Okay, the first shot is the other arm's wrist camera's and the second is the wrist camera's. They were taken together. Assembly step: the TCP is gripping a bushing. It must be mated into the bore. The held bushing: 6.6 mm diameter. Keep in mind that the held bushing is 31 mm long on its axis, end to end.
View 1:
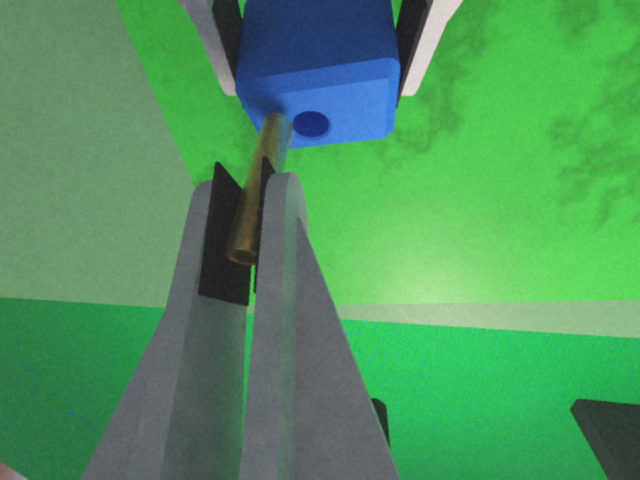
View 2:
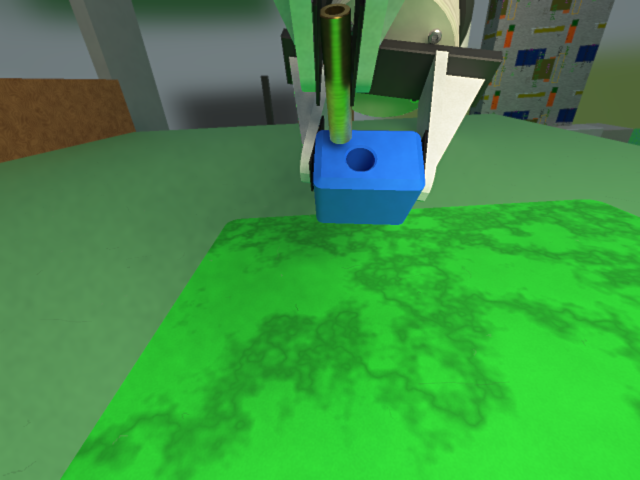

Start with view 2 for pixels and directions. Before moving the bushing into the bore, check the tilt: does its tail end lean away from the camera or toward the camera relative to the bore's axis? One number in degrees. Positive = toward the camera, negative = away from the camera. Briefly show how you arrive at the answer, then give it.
Leading end at [340, 136]
30 mm back along its center line: [335, 17]
If it were straight, that would be at [347, 30]
The difference has a component of 15.8 px away from the camera
At about 3.27 px/mm, that's 15.8 / 3.27 = 4.8 mm
Its tail end leans asin(4.8 / 30) = 9° that way, so its leading end points toward the camera
Final answer: -9
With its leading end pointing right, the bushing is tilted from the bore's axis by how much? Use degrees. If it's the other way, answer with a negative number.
+6
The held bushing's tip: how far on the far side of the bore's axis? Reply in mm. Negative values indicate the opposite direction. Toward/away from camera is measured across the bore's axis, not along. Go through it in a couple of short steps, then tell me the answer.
View 2: leading end at [340, 136], bore at [360, 158]
View 1: leading end at [277, 125], bore at [310, 126]
Let g be the gap along the axis, d the offset away from view 2's camera, and s the offset to the right in view 2
s ≈ -6.7 mm
In view 2 it looks 5.3 mm out along the axis: 0.61 g + 0.79 d + 0.05 s = 5.3
In view 1 it looks -0.1 mm out along the axis: 0.76 g - 0.65 d - 0.07 s = -0.1
Solving: g = 3.2 mm, d = 4.6 mm
Final answer: +4.6
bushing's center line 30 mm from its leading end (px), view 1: [246, 251]
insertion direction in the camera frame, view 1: [-0.01, -0.95, 0.32]
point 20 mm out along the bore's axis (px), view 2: [370, 104]
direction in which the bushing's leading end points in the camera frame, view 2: [0.10, 0.51, 0.85]
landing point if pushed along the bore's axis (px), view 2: [340, 143]
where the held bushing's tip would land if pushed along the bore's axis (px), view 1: [278, 113]
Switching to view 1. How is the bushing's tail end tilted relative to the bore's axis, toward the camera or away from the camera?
toward
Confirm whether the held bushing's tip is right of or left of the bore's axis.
left
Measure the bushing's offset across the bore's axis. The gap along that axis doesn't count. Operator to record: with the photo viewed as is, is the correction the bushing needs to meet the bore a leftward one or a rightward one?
Rightward
